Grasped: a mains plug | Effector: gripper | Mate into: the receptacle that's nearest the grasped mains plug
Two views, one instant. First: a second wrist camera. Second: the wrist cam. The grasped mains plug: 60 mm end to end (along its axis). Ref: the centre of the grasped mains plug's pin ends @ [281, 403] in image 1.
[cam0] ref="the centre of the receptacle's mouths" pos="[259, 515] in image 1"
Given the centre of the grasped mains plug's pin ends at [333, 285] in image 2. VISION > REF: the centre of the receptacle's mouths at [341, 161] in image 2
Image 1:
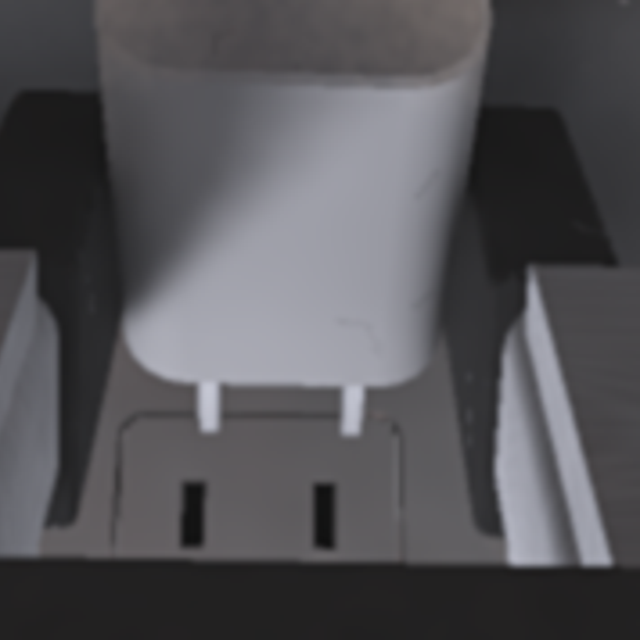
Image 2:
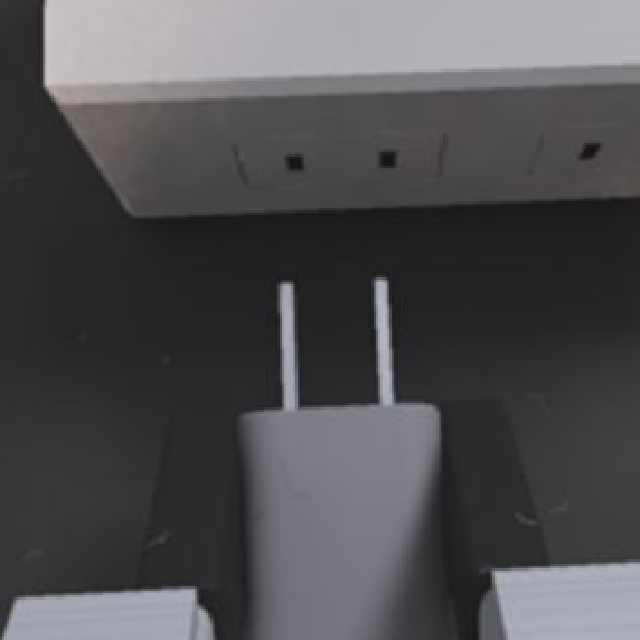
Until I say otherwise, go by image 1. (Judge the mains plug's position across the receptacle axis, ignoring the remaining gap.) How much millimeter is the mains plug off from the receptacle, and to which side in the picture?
2 mm to the right

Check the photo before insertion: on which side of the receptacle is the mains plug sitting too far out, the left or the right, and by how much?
The right, 2 mm

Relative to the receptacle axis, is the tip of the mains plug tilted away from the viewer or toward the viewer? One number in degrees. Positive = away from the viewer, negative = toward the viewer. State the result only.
0

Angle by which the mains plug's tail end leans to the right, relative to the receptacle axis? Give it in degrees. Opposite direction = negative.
0

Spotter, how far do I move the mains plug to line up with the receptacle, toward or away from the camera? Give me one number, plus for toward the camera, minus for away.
+3 mm

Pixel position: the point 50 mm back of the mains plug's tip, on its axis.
[292, 78]

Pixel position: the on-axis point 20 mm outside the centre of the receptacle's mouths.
[260, 420]

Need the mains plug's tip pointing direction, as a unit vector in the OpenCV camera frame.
[-0.09, 0.57, 0.82]

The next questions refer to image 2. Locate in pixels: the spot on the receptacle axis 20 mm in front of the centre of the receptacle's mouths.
[347, 304]

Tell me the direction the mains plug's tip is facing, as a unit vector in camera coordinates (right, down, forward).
[-0.06, -0.97, 0.22]

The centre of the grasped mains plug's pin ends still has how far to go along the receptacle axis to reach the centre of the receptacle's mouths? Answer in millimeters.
17 mm

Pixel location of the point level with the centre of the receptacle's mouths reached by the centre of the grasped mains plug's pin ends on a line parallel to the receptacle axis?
[328, 169]

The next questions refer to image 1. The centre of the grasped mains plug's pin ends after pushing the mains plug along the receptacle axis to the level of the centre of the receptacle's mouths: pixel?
[278, 482]
